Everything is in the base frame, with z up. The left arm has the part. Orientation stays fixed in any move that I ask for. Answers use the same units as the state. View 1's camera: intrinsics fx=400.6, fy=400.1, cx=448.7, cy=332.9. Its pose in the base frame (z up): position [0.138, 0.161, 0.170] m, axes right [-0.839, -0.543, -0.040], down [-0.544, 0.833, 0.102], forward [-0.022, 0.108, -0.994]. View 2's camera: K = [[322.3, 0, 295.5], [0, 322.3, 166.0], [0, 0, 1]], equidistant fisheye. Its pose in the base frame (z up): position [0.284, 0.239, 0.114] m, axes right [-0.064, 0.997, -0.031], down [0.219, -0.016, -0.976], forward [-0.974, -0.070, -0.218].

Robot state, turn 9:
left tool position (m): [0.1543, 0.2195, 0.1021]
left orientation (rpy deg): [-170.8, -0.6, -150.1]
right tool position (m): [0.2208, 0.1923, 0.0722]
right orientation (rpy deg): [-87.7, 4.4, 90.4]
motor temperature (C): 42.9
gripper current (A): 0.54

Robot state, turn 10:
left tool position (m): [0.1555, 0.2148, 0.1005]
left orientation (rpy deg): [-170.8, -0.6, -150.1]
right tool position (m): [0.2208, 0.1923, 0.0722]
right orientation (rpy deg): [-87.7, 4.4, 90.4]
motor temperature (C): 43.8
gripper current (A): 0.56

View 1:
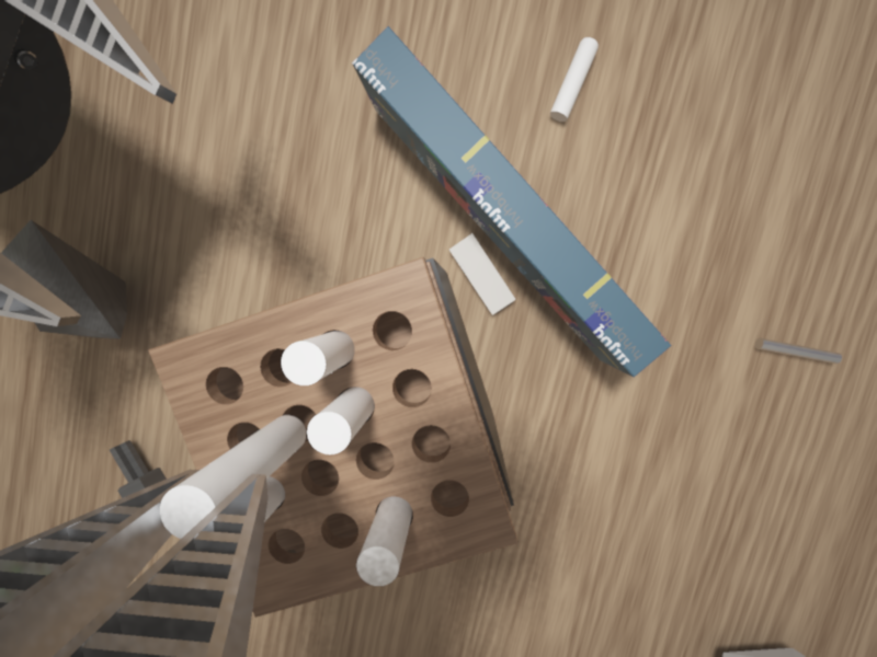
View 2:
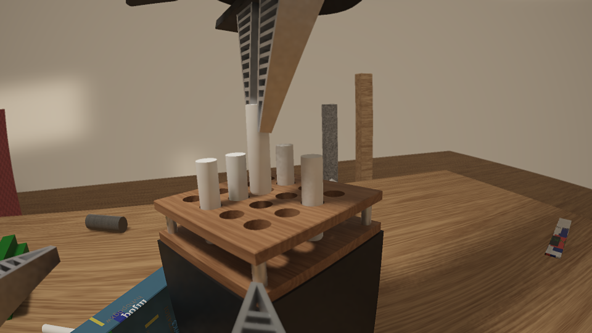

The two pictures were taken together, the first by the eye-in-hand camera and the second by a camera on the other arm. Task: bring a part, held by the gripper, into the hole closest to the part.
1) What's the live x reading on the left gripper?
0.1555 m
